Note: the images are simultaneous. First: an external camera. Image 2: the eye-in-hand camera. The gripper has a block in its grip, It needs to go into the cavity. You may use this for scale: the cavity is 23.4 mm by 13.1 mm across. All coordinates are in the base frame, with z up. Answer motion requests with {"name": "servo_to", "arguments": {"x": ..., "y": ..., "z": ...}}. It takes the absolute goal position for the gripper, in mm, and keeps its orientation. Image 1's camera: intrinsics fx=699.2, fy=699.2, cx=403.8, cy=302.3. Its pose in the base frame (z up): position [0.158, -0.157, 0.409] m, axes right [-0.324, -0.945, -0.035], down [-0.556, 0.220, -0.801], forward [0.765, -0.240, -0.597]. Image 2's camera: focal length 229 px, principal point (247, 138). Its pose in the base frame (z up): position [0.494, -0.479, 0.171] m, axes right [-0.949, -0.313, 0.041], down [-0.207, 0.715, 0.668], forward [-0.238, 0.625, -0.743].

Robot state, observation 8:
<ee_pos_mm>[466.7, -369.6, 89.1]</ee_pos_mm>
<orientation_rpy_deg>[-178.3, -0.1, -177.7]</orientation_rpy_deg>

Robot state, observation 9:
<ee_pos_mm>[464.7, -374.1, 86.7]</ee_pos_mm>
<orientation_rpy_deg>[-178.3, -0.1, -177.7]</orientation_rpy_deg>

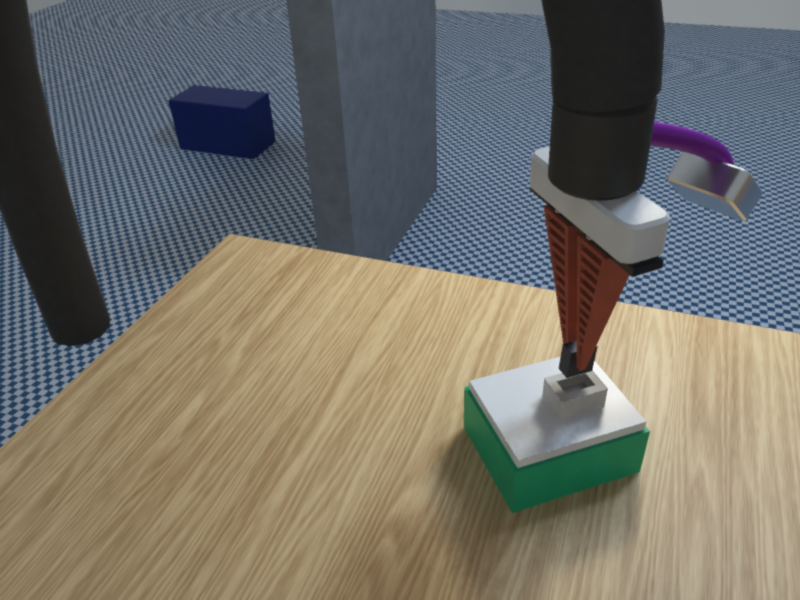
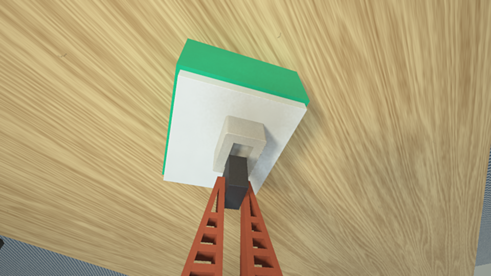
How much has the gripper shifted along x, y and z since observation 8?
[-2.0, -4.5, -2.4]

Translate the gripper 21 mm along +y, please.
{"name": "servo_to", "arguments": {"x": 464.7, "y": -353.1, "z": 86.7}}

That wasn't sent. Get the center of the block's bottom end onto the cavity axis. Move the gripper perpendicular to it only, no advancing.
{"name": "servo_to", "arguments": {"x": 461.6, "y": -373.9, "z": 86.7}}
